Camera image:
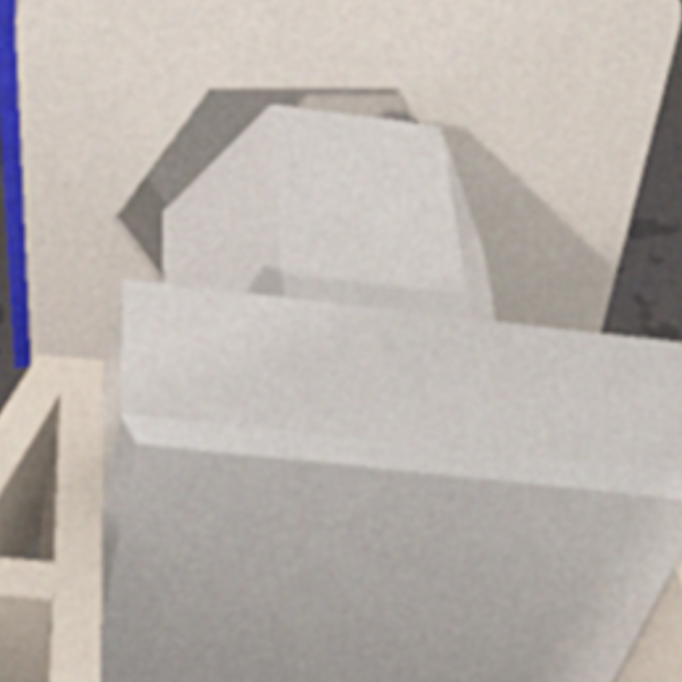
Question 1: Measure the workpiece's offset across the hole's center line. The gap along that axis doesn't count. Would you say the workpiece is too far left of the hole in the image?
No
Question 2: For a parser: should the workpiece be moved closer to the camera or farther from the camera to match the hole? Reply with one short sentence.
It should be moved farther from the camera.
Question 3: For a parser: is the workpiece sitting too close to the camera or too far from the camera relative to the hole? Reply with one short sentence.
It is too close to the camera.
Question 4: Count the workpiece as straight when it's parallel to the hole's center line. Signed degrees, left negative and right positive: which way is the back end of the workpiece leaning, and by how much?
-3°
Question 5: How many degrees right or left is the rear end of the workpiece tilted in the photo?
3° left.
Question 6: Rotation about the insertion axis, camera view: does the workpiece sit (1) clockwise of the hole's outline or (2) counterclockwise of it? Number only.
1
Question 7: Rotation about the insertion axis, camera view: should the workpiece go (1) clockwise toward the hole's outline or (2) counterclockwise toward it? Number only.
2
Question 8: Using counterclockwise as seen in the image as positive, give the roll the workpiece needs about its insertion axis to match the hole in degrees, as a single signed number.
7
